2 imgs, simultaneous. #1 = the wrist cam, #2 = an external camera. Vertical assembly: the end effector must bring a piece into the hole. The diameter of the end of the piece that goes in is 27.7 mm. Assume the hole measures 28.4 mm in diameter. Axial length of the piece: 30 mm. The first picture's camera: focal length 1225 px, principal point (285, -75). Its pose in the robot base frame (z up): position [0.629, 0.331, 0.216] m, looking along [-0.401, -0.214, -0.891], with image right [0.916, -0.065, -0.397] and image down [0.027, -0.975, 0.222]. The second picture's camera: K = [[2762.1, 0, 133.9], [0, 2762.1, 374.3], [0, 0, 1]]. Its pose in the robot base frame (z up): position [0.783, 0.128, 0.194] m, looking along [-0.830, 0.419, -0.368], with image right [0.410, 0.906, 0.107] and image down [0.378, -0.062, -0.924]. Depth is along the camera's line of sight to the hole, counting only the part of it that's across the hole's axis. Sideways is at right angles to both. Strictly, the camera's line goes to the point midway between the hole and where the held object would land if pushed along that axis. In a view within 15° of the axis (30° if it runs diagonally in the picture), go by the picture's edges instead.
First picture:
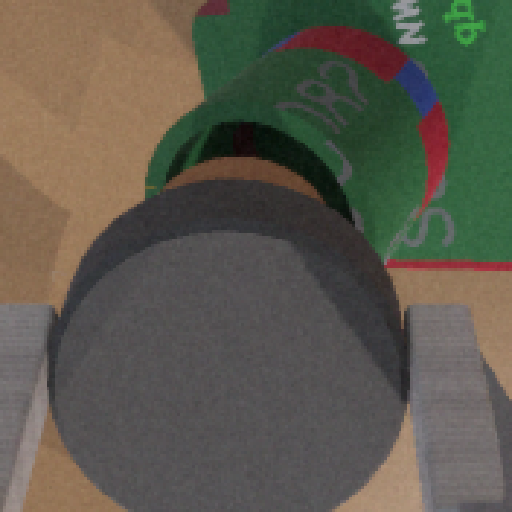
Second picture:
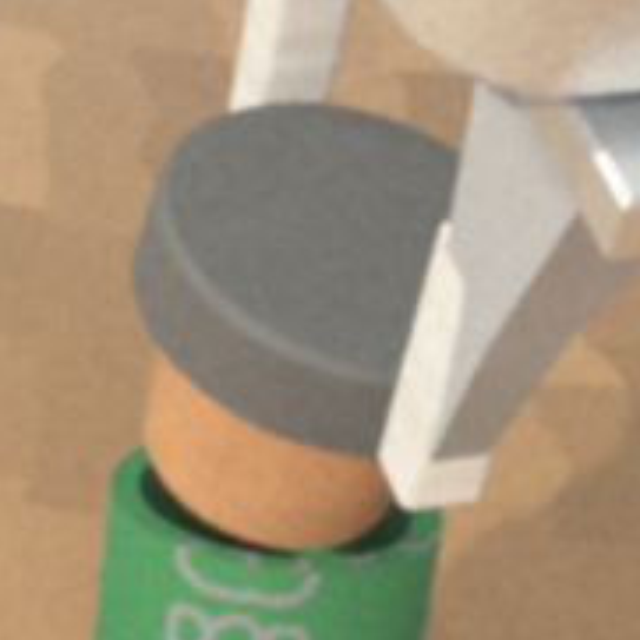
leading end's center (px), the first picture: (238, 249)
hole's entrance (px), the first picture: (256, 221)
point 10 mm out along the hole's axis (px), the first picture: (223, 255)
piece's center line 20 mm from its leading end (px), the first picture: (232, 335)
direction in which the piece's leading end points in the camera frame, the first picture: [0.00, -0.23, 0.97]
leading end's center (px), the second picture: (270, 450)
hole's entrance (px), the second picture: (277, 498)
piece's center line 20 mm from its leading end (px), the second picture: (327, 308)
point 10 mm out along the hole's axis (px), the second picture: (289, 407)
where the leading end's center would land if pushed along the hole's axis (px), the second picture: (263, 498)
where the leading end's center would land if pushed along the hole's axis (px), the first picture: (255, 231)

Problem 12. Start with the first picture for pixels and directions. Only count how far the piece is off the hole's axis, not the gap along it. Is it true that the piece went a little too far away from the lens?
Yes

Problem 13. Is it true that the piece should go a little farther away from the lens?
No

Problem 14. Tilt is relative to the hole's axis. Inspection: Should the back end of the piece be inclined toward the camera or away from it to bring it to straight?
The back end should be inclined 15° away from the camera.

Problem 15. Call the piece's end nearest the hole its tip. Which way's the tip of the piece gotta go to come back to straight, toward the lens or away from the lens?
Toward

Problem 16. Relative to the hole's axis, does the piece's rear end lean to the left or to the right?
right

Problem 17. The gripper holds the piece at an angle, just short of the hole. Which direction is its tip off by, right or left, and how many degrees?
Left, 18 degrees

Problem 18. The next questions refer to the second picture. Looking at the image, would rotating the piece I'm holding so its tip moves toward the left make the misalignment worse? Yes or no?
Yes

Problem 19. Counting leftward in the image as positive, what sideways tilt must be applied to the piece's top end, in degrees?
10°
